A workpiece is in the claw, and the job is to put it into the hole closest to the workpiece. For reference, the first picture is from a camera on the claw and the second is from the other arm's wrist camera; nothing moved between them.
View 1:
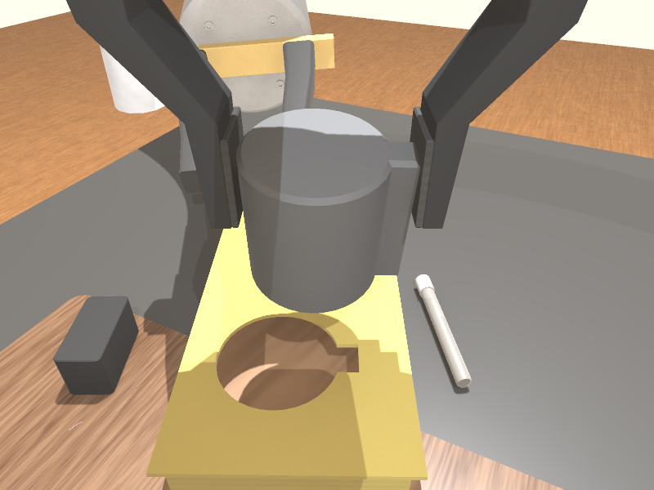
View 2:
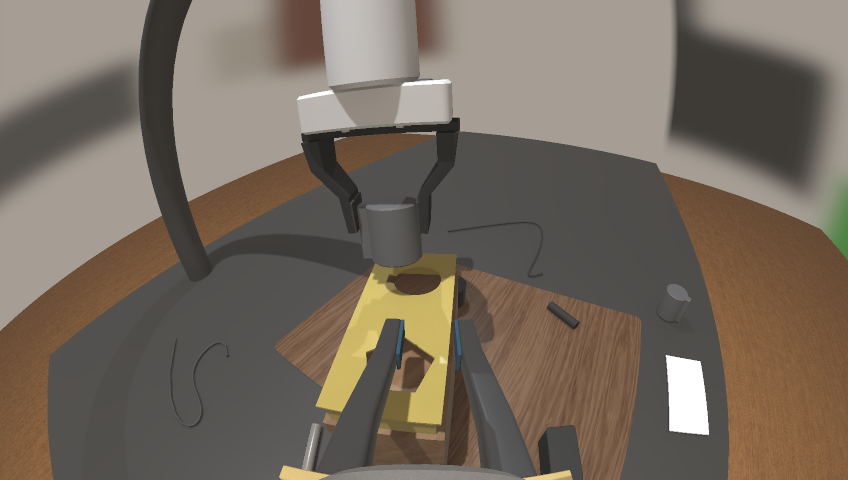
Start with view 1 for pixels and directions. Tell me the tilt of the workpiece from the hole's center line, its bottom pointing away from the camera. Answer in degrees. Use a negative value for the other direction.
+11

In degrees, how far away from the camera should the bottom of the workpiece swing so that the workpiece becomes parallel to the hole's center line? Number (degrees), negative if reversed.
-11

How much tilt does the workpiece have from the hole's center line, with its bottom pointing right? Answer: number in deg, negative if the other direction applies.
-1

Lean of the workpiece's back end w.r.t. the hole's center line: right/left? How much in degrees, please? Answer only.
1° right

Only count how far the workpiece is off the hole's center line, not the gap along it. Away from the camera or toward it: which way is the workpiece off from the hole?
away

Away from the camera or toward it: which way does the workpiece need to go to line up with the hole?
toward

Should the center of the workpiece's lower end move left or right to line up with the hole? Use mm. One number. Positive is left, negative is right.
+12.6

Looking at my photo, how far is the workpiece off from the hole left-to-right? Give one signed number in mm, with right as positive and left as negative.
+12.6 mm

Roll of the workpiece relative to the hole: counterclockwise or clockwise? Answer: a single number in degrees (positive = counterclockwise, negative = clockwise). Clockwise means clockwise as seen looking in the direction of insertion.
+1
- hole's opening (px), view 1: (278, 357)
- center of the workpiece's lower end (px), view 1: (313, 263)
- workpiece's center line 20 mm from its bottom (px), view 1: (314, 216)
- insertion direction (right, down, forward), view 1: [0.00, 0.80, 0.60]
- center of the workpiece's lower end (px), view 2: (397, 257)
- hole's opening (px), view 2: (417, 279)
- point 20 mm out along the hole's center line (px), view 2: (415, 259)
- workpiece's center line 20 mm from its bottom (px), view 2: (394, 232)
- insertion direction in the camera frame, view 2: [0.06, 0.86, 0.51]
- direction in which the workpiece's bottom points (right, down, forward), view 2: [0.06, 0.94, 0.35]
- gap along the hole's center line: 29.7 mm
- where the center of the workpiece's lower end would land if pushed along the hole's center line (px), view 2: (401, 287)
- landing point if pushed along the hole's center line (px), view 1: (315, 331)

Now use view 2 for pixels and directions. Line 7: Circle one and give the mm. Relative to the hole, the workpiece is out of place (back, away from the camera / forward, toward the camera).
Forward, toward the camera, 8.3 mm
